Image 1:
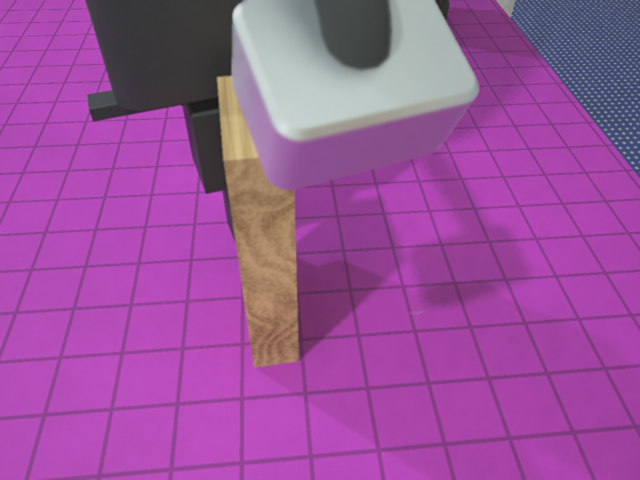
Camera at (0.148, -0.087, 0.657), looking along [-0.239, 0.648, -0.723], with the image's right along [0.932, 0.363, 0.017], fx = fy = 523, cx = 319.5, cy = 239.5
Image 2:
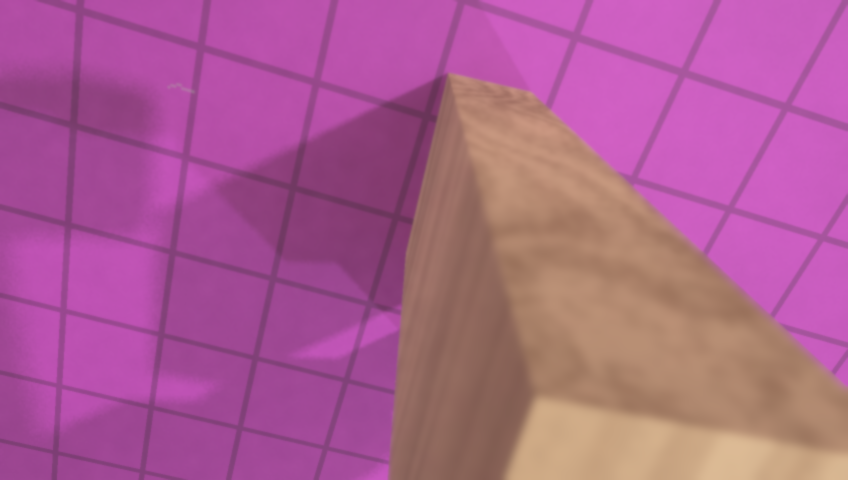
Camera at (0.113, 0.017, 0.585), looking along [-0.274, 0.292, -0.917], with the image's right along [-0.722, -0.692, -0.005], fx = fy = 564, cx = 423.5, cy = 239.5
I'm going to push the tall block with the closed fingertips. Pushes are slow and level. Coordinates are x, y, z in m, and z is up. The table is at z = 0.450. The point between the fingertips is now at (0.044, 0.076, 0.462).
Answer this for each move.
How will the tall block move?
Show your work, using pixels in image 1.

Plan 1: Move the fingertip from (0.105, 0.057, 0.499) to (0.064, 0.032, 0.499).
Center of mass: (263, 237)
Path: (343, 242) to (226, 255)
The push is 0.049 m up, and the edge of the base is 0.010 m past the center of mass.
Tipping takes table friction over about 0.2, and most tables have more.
Answer: It starts to tip over.
